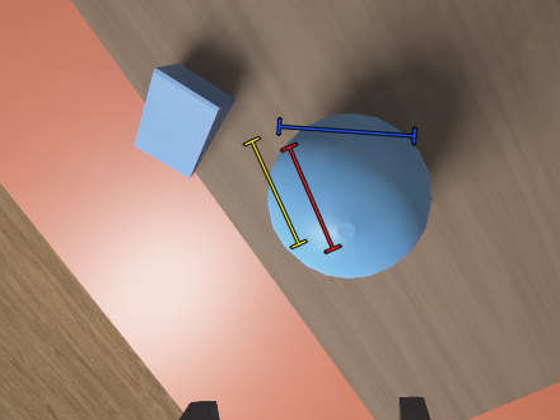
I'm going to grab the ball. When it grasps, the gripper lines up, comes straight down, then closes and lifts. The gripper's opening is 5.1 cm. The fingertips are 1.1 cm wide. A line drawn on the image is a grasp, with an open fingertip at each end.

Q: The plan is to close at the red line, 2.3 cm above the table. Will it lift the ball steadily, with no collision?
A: No.
